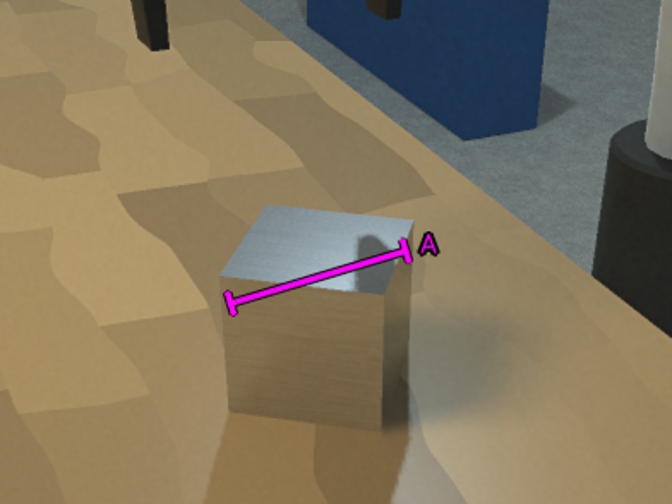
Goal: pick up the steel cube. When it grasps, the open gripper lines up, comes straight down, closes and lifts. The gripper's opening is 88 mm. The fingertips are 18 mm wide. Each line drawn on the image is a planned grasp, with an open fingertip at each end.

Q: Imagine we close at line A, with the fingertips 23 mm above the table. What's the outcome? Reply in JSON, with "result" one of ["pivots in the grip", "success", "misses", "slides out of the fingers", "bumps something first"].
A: {"result": "slides out of the fingers"}
